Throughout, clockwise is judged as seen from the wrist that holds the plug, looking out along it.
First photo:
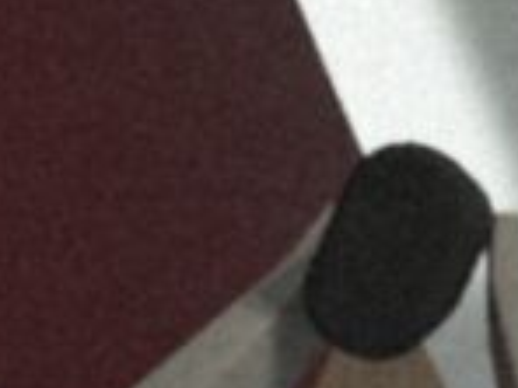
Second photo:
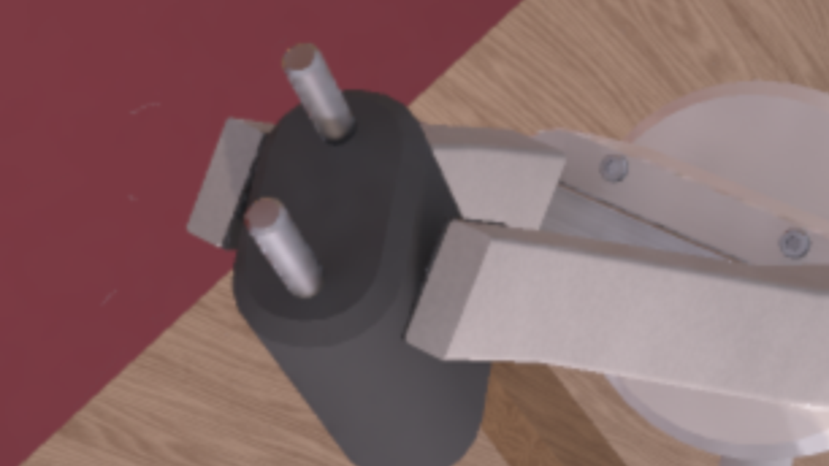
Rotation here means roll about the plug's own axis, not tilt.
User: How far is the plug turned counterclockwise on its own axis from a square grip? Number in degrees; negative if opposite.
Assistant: -22
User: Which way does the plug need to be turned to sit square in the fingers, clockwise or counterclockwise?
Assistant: counterclockwise
